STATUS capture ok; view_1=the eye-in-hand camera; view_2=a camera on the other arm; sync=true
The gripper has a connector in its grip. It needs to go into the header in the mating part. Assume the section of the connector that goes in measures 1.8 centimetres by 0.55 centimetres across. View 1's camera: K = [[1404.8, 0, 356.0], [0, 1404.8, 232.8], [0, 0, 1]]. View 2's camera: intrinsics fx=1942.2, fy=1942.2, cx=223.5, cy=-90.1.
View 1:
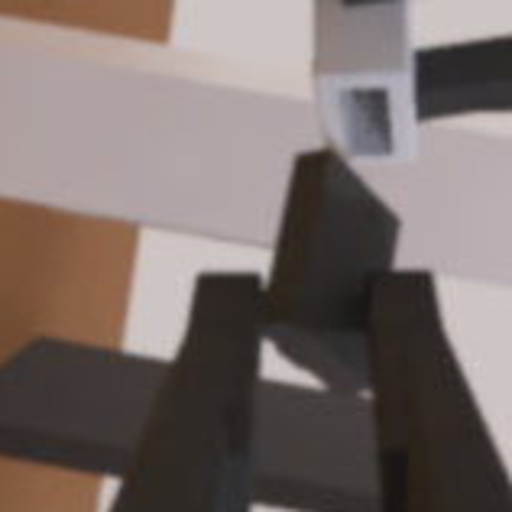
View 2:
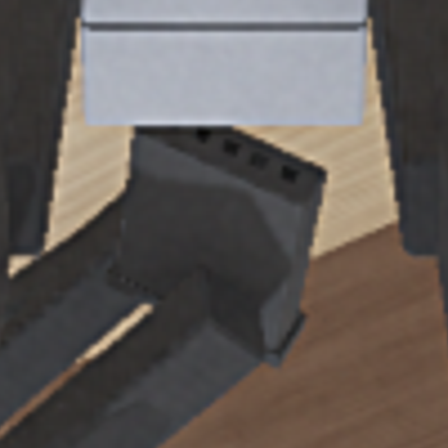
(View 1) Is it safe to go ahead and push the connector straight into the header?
Not yet. Swing the connector's rear end 10° right and 6° away from the camera, pivoting on its leading end. Turn it 27° clockwise, as seen from its rear end. Shift the connector 2 mm right and 1 mm toward the camera. Then push it straight in.

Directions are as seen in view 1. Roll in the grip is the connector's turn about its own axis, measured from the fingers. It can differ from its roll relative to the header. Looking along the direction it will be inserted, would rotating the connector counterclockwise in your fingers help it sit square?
No

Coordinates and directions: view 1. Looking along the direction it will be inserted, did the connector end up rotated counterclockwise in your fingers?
Yes
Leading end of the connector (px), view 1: [350, 186]
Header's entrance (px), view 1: [366, 124]
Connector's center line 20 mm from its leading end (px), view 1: [321, 332]
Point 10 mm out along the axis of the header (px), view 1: [367, 196]
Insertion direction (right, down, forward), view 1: [-0.01, -0.92, 0.39]
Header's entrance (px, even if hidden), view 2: [223, 88]
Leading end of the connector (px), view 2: [230, 147]
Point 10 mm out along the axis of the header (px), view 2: [223, 176]
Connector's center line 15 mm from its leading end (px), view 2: [213, 250]
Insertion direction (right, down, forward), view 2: [0.00, -0.85, -0.52]
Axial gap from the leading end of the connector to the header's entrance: 8 mm
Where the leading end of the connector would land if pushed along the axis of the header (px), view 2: [230, 74]
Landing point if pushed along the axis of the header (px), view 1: [349, 126]
